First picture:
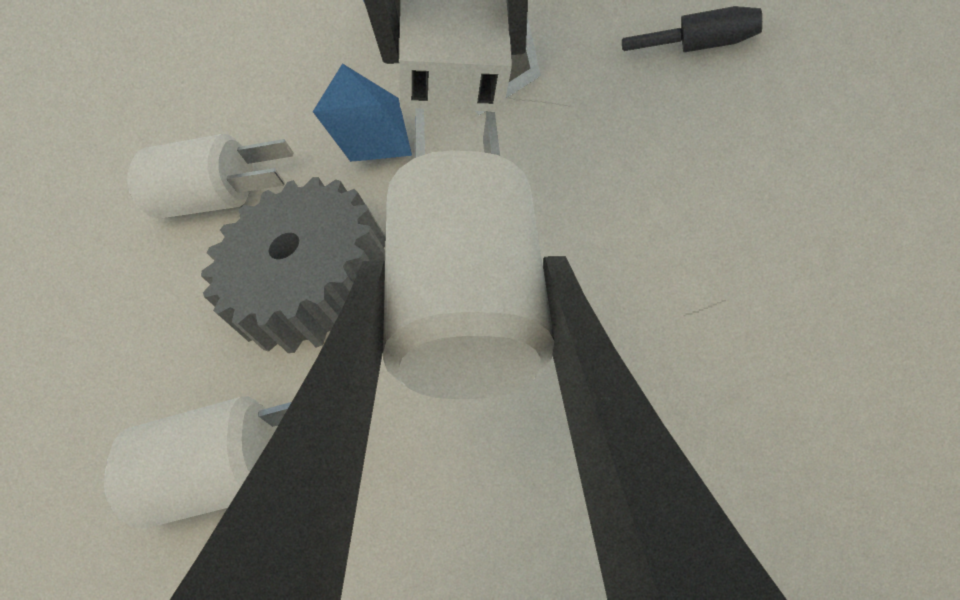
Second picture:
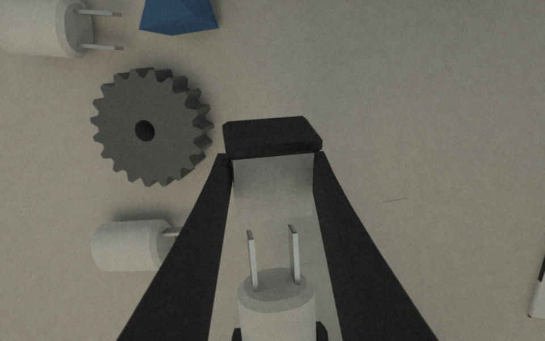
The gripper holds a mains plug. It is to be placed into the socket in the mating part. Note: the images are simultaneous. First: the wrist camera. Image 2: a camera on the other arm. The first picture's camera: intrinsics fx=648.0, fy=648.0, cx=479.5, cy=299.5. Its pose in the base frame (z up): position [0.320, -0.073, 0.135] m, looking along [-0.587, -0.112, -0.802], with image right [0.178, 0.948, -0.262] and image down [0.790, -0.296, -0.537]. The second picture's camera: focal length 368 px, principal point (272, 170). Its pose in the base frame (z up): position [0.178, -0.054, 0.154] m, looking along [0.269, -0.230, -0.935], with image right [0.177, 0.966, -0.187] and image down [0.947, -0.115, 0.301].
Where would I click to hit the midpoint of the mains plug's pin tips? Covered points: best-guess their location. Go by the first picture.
(454, 122)
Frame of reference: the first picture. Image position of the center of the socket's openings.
(453, 87)
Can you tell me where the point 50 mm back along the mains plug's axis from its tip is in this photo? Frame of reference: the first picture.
(469, 359)
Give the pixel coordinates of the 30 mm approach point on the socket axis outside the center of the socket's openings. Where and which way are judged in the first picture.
(456, 225)
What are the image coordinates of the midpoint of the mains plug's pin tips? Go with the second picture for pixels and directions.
(271, 230)
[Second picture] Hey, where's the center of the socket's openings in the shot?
(271, 206)
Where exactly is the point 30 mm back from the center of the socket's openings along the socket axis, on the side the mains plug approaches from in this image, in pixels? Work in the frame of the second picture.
(272, 285)
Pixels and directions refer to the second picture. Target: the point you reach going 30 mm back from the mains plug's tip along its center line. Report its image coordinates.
(277, 317)
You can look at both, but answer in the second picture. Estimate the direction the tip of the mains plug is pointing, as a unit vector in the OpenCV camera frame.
[-0.06, -0.96, -0.28]
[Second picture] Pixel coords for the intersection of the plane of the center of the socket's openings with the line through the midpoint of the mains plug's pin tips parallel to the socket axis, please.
(270, 206)
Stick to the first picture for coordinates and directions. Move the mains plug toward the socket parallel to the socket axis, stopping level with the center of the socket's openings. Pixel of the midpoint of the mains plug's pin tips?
(453, 87)
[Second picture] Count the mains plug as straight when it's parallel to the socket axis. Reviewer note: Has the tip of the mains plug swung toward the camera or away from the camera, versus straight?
The tip has swung 11° away from the camera.
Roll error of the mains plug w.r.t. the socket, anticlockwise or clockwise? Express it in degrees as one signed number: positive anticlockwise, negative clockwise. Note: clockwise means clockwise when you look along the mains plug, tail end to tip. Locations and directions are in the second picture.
-1
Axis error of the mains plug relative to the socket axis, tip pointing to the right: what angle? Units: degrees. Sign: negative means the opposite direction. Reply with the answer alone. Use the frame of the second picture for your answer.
-3
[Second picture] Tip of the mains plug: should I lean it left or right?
Right.
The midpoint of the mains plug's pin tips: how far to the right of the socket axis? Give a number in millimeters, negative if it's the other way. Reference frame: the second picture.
-0.1
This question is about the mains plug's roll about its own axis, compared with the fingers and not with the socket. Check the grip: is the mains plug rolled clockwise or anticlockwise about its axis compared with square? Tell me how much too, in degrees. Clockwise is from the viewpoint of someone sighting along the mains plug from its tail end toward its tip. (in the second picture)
clockwise, 6 degrees
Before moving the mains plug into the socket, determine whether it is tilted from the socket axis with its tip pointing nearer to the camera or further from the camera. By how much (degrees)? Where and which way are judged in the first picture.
further, 11 degrees
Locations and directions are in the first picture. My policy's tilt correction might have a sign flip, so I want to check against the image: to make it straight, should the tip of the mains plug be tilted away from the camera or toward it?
The tip should be tilted toward the camera.
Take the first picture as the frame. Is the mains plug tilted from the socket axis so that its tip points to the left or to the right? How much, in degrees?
left, 2 degrees
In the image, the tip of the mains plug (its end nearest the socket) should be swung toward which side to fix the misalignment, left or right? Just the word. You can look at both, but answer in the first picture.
right
